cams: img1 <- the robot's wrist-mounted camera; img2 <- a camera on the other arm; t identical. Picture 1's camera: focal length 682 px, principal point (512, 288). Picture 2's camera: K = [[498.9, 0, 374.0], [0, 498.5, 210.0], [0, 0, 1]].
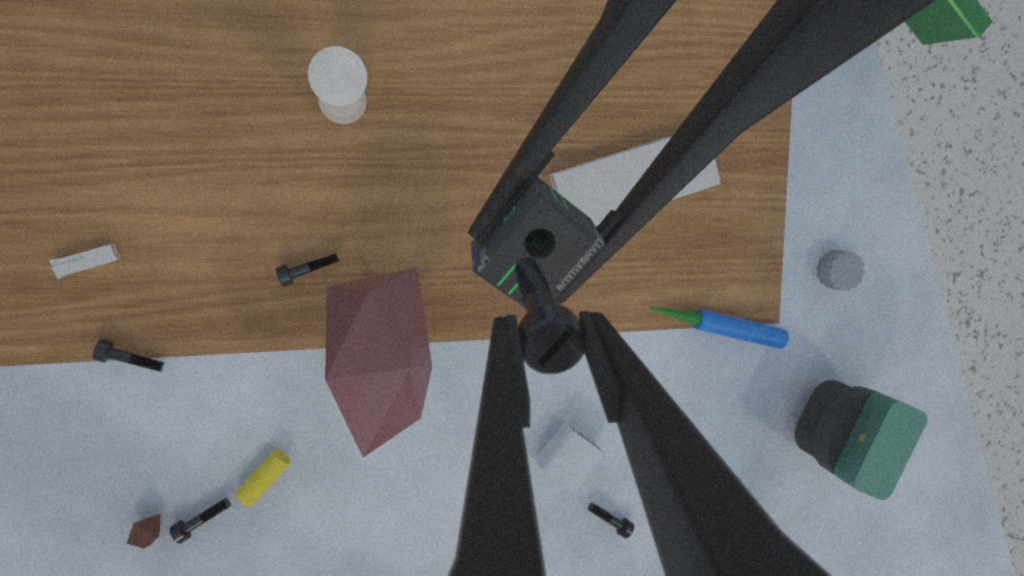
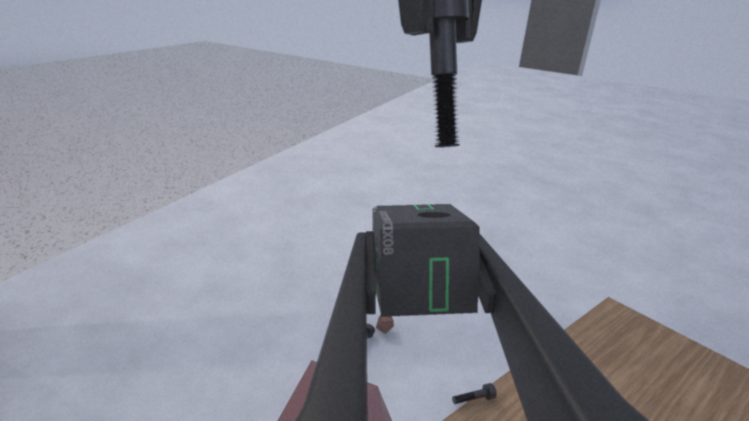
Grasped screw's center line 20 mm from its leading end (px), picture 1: (542, 313)
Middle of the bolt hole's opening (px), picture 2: (433, 214)
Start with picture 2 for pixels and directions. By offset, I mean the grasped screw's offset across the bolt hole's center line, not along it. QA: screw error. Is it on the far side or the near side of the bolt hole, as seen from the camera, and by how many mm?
Far side, 3 mm
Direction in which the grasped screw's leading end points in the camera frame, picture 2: [0.07, 0.98, 0.18]
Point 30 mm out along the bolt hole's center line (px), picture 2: (434, 76)
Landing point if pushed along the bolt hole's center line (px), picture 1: (521, 243)
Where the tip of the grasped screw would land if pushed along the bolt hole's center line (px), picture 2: (446, 212)
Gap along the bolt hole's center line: 15 mm
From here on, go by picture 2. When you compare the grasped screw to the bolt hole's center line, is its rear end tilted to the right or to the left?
Left
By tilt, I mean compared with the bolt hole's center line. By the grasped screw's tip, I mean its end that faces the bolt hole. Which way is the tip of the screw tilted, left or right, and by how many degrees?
Right, 3.1 degrees
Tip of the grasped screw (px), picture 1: (527, 268)
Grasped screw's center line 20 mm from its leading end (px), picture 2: (443, 54)
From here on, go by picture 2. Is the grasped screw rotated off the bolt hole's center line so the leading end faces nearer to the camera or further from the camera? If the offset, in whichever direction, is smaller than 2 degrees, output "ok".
ok
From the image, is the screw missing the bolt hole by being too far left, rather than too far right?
No
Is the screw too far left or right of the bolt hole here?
right
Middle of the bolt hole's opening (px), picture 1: (540, 243)
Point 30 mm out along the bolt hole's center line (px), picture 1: (558, 298)
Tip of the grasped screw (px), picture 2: (447, 146)
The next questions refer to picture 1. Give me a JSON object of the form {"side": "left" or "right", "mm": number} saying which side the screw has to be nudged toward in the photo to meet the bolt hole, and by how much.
{"side": "right", "mm": 4}
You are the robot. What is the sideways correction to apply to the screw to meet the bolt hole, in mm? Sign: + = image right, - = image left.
+4 mm
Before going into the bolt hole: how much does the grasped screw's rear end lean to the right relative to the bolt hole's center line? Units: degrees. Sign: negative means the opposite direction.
1.6
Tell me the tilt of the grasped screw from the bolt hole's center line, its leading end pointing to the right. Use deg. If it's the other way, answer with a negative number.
-1.6
